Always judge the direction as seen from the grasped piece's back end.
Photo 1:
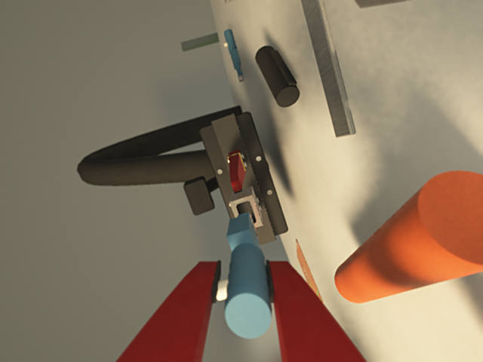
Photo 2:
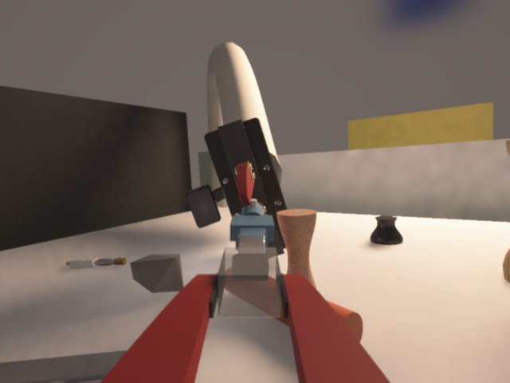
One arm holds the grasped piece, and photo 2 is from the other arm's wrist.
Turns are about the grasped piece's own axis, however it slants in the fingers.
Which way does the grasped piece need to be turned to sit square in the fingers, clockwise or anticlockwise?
clockwise
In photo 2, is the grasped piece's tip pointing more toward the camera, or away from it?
toward
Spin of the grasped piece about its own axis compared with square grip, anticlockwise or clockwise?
anticlockwise
